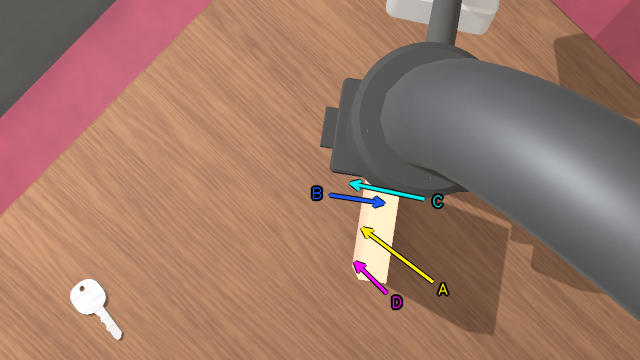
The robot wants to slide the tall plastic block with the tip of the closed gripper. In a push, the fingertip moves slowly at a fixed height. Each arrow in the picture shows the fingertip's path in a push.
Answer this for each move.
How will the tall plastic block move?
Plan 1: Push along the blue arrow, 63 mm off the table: It starts to tip over.
